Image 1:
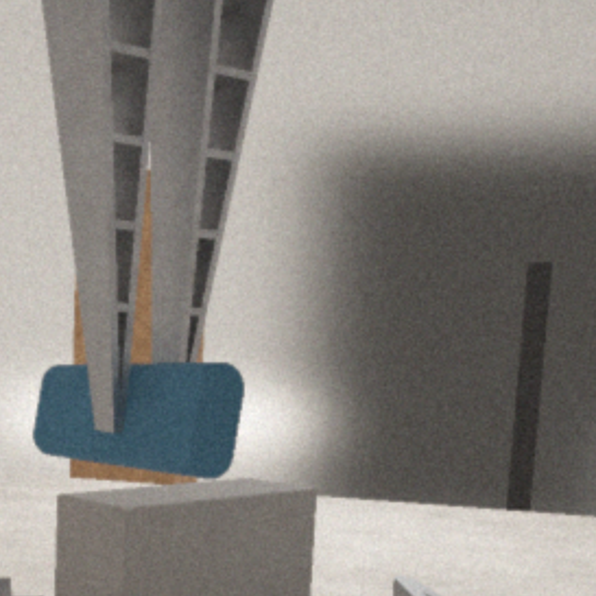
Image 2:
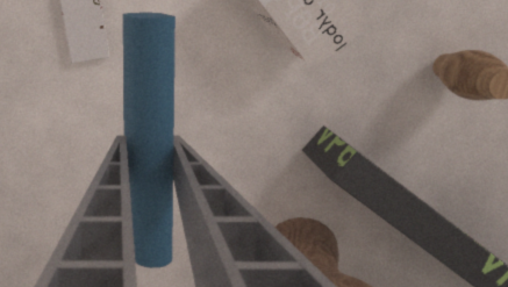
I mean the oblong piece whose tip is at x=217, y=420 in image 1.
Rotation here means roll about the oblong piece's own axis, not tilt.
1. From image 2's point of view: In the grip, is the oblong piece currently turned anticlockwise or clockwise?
anticlockwise

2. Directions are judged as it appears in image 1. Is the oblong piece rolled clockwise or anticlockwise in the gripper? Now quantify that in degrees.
10° clockwise

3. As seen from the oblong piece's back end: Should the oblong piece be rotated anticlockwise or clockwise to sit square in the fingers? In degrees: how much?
10° clockwise

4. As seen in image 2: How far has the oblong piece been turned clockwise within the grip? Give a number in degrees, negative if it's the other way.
-10
